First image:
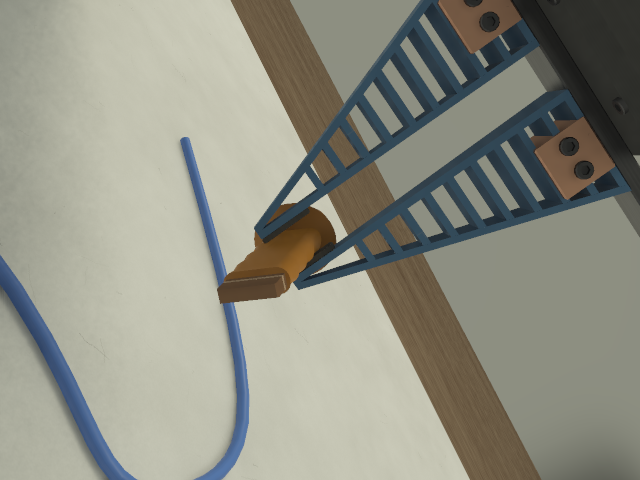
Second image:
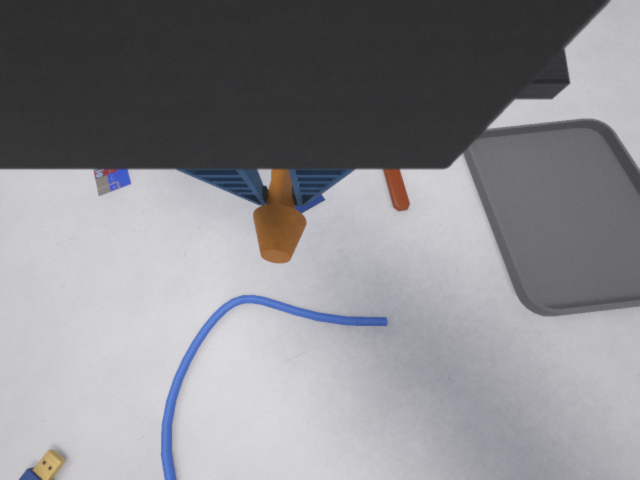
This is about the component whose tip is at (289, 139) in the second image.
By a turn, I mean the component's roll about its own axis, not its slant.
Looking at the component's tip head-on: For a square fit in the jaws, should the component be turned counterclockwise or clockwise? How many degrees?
Counterclockwise, 25°
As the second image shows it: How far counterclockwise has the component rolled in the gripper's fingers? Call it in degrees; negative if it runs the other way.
25
